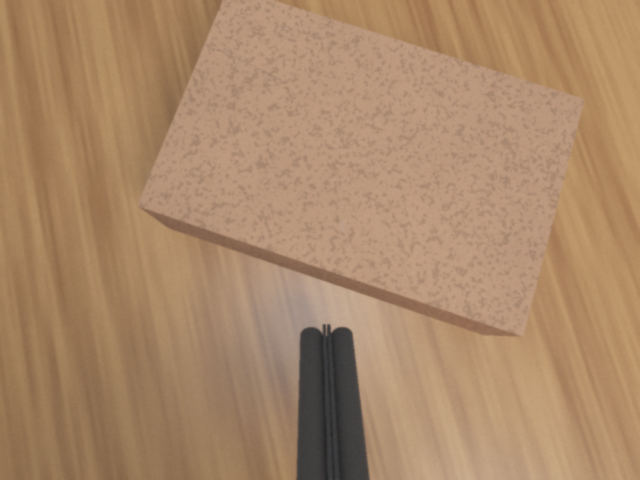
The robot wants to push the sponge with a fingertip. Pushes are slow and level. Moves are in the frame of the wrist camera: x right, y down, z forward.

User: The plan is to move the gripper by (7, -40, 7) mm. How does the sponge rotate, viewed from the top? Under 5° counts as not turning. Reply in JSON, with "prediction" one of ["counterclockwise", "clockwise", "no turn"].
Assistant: {"prediction": "no turn"}

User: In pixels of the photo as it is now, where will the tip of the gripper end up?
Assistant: (352, 201)
